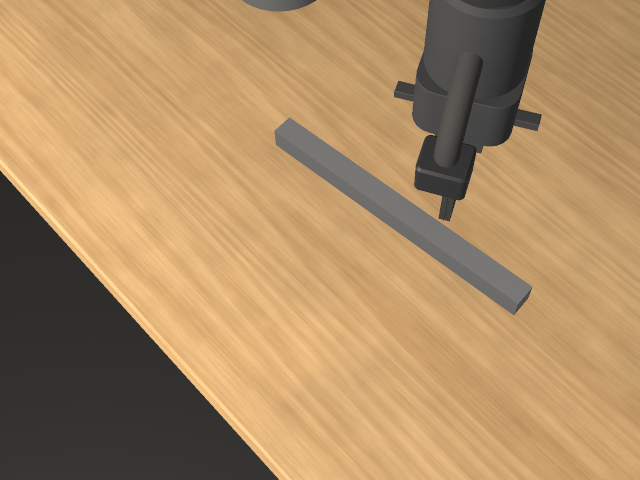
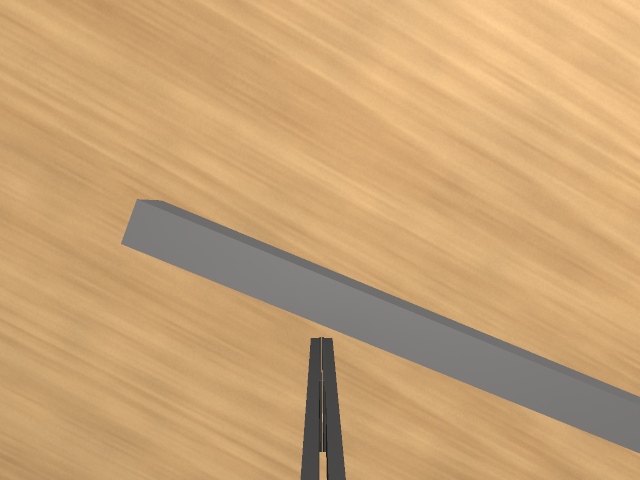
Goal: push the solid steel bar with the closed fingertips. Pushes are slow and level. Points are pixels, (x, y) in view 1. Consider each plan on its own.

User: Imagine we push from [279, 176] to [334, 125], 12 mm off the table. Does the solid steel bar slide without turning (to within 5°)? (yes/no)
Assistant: no

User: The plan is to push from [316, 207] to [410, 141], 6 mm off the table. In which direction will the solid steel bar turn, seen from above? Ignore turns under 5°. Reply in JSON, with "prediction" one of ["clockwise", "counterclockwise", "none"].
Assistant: {"prediction": "clockwise"}

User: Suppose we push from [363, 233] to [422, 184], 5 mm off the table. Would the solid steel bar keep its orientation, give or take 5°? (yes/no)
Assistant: no

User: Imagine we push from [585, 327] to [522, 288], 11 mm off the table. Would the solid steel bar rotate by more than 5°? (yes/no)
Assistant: no

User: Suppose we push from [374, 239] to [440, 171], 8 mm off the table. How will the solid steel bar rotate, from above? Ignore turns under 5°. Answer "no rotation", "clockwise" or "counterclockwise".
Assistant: counterclockwise

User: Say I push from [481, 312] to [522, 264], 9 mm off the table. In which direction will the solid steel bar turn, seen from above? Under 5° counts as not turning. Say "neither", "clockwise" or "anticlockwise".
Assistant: anticlockwise
